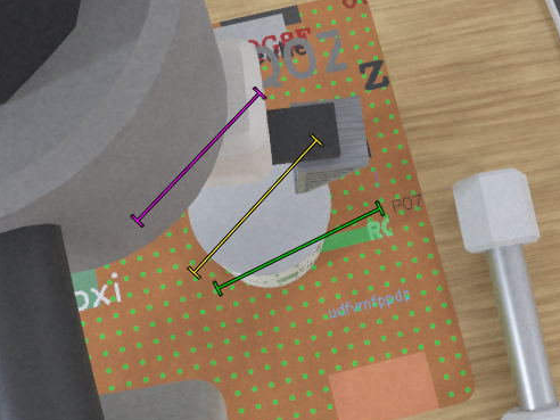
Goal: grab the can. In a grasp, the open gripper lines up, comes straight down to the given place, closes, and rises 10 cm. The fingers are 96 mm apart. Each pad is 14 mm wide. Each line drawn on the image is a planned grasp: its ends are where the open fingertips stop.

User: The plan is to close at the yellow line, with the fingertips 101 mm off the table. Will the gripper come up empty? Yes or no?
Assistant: No
